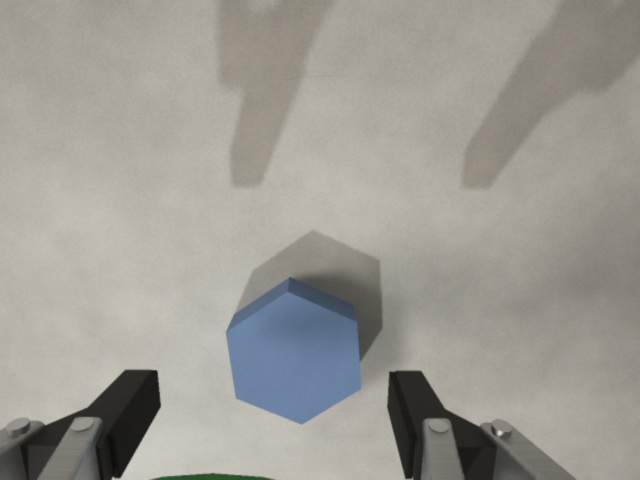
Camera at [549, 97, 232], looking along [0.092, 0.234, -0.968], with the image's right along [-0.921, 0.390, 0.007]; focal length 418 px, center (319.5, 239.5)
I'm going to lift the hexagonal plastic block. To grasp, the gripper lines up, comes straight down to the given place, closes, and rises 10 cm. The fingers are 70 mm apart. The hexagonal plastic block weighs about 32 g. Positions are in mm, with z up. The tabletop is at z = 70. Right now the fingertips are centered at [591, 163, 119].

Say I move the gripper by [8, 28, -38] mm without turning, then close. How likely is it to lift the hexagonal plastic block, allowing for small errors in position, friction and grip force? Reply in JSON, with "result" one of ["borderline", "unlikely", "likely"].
{"result": "borderline"}
